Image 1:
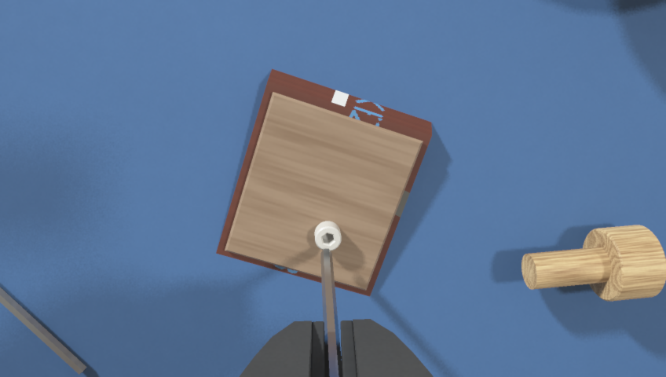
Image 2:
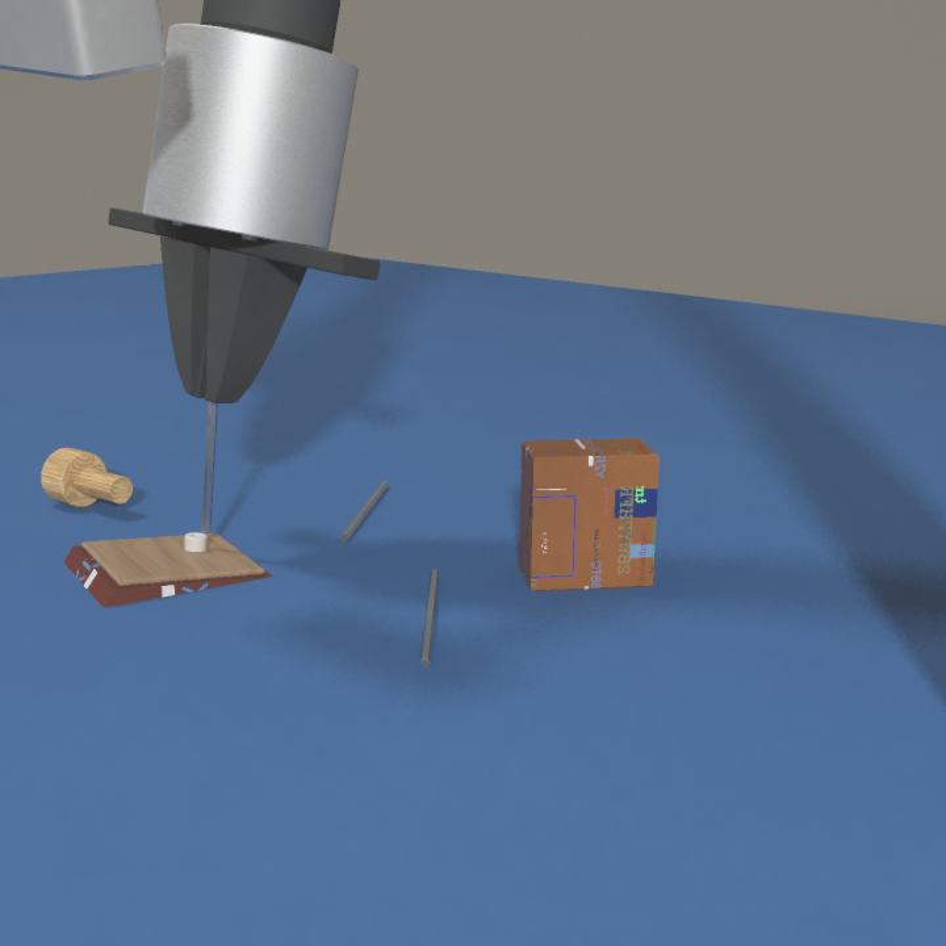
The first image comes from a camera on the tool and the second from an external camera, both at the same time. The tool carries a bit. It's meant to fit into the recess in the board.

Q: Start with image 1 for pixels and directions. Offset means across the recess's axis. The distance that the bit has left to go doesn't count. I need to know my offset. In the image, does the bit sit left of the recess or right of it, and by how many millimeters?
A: Left of it, 1.0 mm
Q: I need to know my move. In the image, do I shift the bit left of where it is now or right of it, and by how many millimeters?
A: Right of it, 1.0 mm
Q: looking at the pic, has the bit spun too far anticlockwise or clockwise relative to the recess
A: anticlockwise
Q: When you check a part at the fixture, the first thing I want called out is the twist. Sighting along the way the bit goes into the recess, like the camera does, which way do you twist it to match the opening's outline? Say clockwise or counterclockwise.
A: clockwise
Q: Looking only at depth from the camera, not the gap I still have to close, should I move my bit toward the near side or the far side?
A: Toward the near side.
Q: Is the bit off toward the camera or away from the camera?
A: away from the camera
